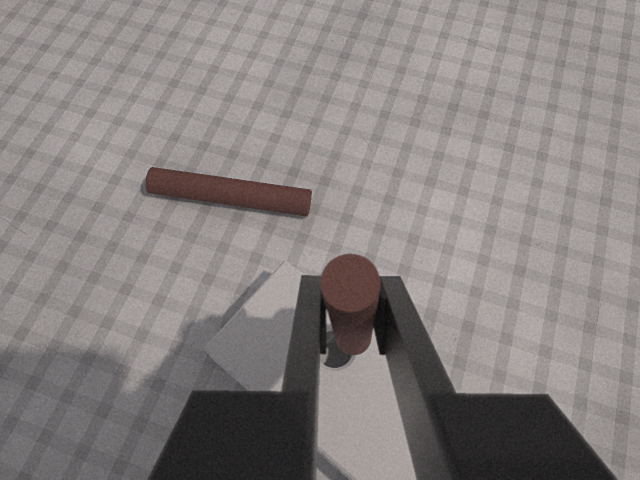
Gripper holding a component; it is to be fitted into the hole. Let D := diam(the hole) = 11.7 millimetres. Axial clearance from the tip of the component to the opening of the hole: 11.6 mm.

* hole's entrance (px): (334, 347)
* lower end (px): (353, 336)
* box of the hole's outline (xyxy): [315, 329, 353, 367]
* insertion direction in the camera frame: [0.01, 0.43, 0.90]
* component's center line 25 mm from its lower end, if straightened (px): (358, 309)
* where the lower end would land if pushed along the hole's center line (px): (351, 346)
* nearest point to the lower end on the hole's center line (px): (335, 338)
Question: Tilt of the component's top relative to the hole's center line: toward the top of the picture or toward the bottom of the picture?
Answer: down
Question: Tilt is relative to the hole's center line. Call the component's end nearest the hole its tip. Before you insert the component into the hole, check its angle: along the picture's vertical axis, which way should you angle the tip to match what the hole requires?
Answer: Down
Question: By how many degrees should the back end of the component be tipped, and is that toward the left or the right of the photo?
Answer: 3°, toward the right.
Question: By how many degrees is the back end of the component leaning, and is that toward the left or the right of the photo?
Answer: 3°, toward the left.
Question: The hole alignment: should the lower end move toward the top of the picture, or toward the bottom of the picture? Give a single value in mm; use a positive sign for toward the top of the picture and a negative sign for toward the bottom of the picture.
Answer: -0.3
